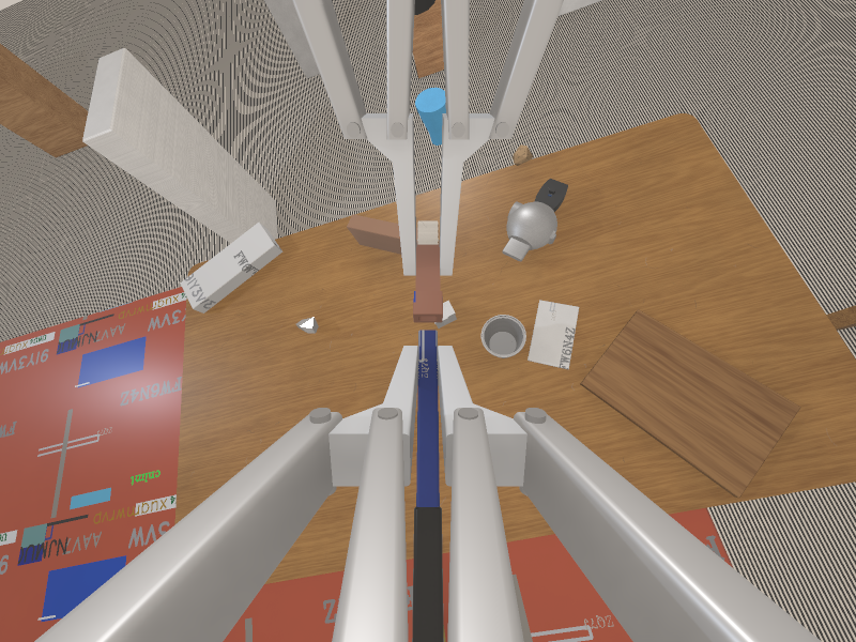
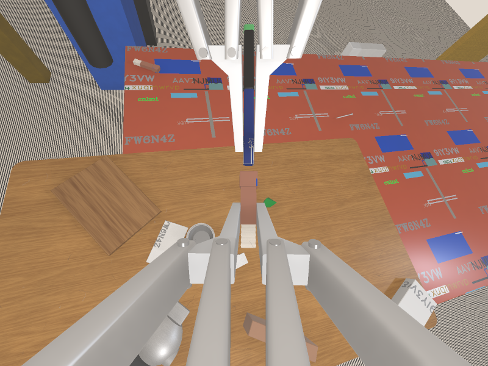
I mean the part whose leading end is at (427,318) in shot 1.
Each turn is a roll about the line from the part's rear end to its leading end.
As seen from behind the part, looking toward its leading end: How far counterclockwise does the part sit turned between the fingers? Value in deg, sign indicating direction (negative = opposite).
0
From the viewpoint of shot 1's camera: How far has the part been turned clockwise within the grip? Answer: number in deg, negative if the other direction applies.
0
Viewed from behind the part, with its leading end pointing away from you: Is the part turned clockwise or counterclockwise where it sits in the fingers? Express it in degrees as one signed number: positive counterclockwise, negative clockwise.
0
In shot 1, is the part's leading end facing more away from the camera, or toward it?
toward
